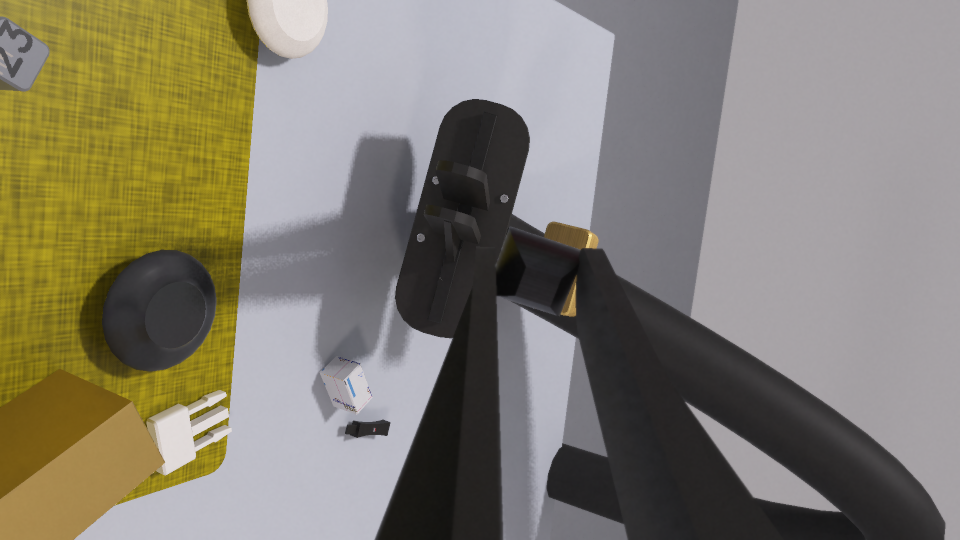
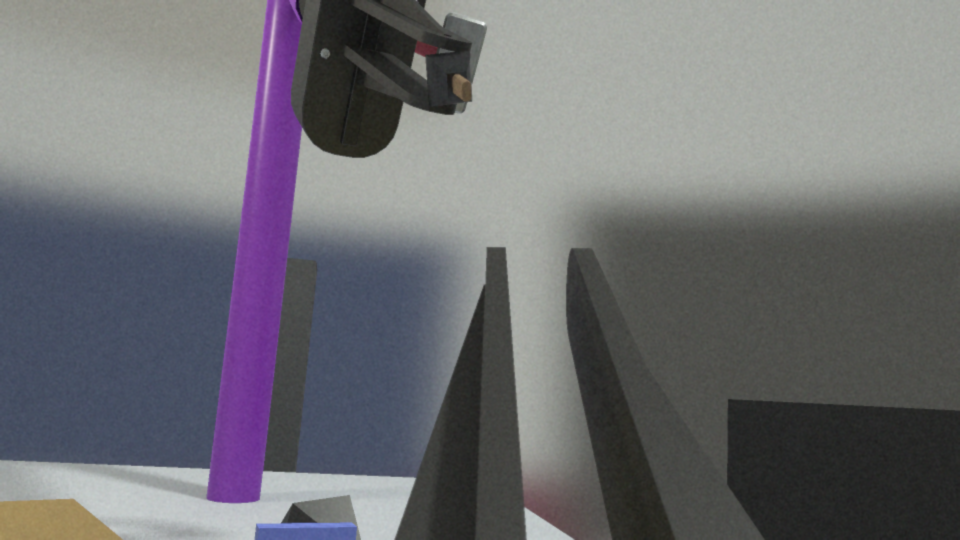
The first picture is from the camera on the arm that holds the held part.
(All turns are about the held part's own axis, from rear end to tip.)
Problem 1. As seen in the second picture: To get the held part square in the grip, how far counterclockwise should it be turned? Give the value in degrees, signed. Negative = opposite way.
-18.1
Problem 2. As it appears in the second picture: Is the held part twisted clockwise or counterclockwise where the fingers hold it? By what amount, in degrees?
18.1° counterclockwise
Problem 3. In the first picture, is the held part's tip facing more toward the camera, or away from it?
Away
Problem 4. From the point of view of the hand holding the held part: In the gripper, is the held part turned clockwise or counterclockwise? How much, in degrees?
18.1° clockwise
